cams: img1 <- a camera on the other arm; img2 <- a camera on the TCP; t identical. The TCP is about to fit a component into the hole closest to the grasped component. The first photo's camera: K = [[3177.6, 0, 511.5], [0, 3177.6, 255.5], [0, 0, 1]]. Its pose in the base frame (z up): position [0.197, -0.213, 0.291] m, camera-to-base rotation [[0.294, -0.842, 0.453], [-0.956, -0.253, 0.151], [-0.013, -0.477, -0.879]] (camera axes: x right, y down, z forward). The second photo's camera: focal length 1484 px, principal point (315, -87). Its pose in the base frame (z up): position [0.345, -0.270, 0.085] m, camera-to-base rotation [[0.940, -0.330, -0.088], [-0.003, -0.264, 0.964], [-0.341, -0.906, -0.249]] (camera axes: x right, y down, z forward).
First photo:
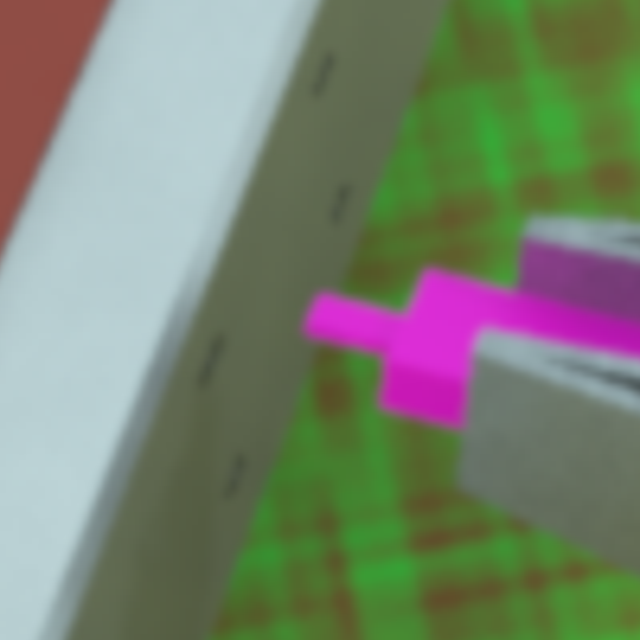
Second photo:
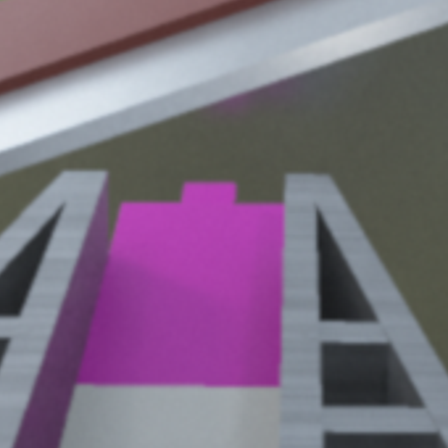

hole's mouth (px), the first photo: (211, 360)
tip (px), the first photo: (312, 313)
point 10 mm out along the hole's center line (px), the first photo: (313, 388)
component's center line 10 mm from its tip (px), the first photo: (417, 341)
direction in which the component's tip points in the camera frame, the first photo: [-0.96, -0.25, 0.15]
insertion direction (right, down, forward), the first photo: [-0.96, -0.25, 0.15]
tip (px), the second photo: (210, 189)
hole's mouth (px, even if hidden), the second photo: (209, 229)
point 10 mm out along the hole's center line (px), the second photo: (201, 284)
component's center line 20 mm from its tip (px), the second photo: (194, 312)
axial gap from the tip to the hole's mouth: 9.3 mm
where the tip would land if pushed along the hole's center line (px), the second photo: (216, 144)
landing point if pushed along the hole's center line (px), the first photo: (216, 287)
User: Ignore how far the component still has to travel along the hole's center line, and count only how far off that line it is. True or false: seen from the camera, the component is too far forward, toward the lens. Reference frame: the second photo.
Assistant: True
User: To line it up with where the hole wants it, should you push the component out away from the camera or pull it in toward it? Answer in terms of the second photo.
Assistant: Push out
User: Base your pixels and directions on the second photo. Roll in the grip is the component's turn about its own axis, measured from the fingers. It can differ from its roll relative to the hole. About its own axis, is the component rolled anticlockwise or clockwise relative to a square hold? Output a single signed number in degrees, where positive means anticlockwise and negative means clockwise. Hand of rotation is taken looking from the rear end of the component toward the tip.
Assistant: 0
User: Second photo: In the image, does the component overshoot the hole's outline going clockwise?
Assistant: Yes.
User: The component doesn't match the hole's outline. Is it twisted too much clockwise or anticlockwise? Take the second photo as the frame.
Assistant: clockwise
